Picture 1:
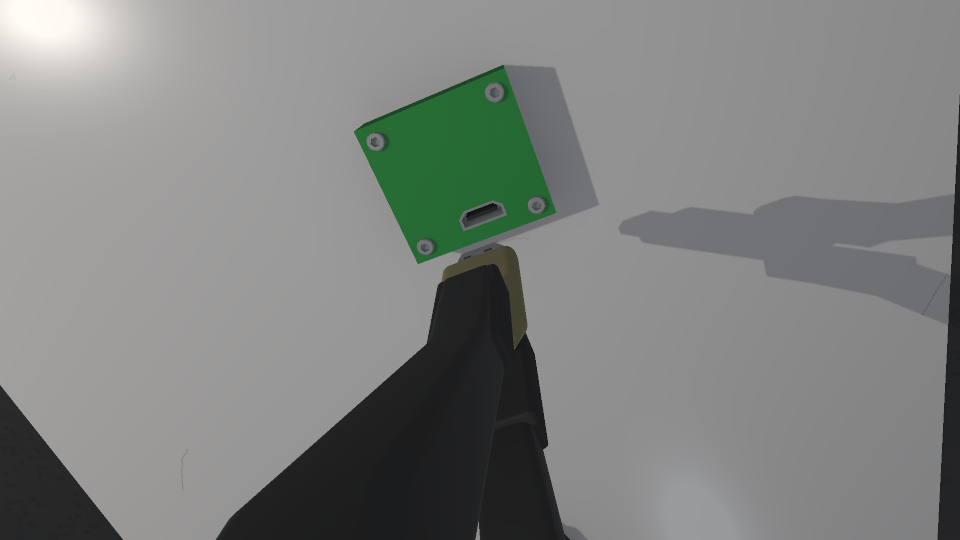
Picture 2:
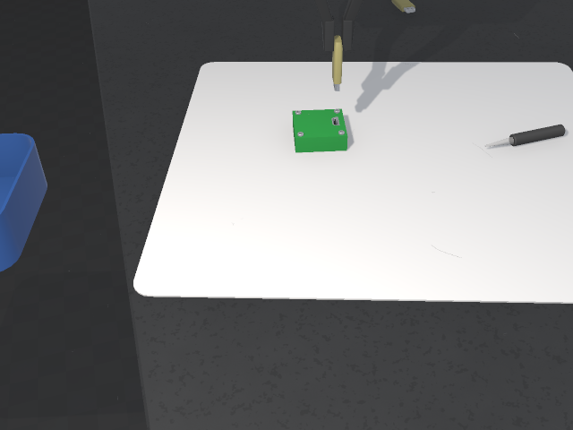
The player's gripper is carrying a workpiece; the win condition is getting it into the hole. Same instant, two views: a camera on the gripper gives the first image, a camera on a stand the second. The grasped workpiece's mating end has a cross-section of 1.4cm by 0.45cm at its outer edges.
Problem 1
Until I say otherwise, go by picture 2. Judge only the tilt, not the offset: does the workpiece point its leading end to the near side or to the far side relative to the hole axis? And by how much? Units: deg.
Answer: 0°
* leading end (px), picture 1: (480, 254)
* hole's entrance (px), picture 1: (481, 214)
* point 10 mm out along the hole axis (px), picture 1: (481, 224)
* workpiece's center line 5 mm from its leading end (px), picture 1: (480, 261)
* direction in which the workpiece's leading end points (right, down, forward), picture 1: [0.01, -0.41, 0.91]
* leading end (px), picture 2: (336, 88)
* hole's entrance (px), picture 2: (335, 121)
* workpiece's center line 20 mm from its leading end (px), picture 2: (337, 69)
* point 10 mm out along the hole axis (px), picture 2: (335, 112)
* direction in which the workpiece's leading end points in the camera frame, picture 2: [0.02, 0.78, 0.62]
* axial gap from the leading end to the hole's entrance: 36.6 mm
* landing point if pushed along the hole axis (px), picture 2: (335, 121)
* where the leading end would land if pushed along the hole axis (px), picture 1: (481, 214)
